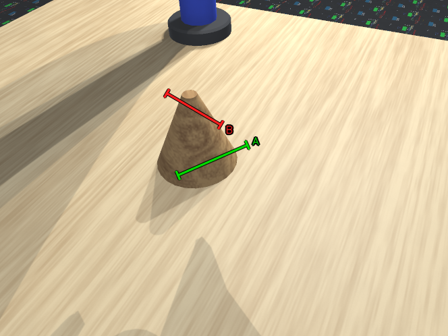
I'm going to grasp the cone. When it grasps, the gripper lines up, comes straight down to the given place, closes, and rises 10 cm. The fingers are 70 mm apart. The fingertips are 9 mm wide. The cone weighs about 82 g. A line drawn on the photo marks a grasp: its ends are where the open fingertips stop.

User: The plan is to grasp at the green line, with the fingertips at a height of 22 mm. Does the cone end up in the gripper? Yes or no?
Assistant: No
